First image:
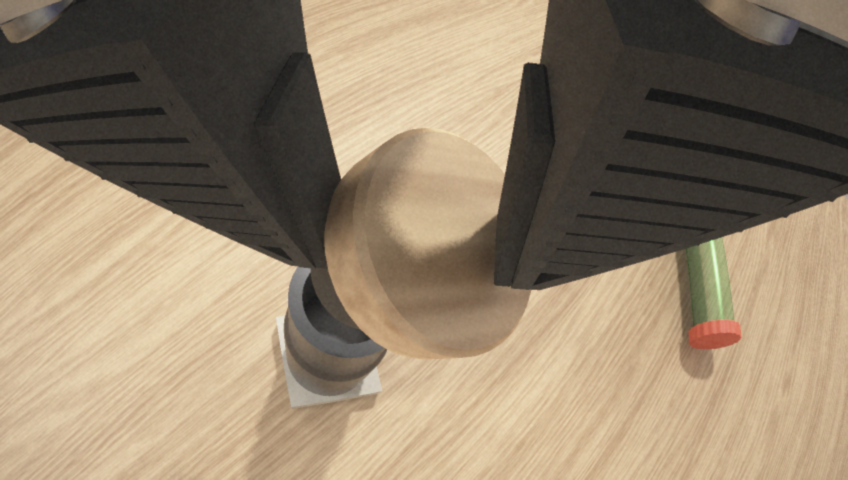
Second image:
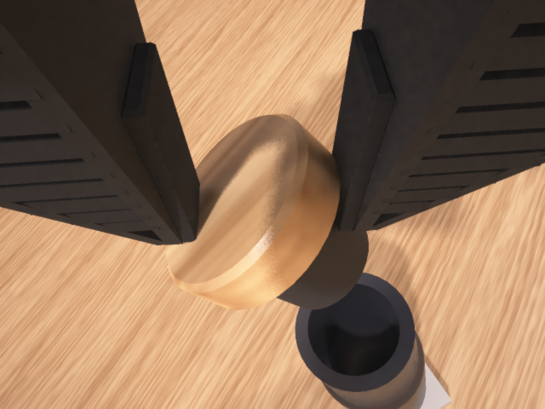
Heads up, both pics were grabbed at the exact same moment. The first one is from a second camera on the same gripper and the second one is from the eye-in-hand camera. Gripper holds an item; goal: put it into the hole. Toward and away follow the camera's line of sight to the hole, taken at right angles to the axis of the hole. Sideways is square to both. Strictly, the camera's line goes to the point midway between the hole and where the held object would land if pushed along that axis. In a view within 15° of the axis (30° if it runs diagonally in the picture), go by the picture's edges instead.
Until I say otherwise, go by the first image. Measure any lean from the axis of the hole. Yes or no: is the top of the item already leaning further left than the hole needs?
no
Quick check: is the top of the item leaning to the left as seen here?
No.
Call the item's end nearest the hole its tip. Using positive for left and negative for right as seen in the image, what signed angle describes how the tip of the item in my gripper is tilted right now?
23°
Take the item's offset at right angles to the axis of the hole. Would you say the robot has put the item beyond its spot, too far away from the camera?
No
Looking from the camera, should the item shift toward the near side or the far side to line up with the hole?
Far side
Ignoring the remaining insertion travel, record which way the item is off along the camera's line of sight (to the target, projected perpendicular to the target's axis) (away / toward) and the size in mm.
Toward, 4.9 mm
